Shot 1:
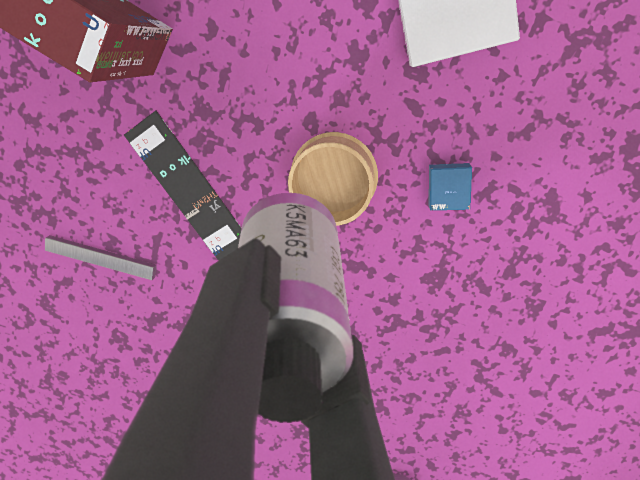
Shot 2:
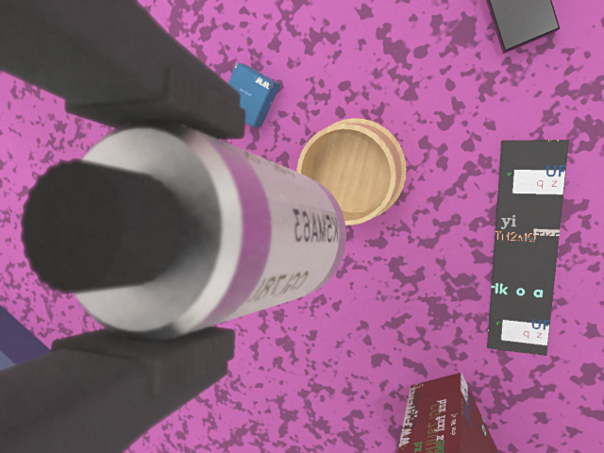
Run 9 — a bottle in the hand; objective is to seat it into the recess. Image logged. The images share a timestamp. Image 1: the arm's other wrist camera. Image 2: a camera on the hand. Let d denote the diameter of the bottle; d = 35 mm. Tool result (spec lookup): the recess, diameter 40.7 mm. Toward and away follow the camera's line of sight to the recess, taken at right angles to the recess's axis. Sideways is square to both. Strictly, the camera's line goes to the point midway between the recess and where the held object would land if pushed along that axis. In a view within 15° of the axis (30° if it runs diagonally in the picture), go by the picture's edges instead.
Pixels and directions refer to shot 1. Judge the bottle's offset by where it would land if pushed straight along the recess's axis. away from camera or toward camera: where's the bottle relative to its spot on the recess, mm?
toward camera, 0.7 mm
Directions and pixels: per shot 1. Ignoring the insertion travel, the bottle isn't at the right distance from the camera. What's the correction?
Move it farther from the camera.
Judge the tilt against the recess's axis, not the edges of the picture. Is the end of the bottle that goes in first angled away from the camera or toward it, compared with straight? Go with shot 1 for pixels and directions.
toward
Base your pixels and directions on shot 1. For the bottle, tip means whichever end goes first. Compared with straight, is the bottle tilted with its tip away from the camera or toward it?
It's tilted with its tip toward the camera.
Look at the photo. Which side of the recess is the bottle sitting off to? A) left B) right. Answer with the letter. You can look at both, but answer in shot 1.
A
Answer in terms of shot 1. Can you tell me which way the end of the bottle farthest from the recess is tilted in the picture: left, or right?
Right
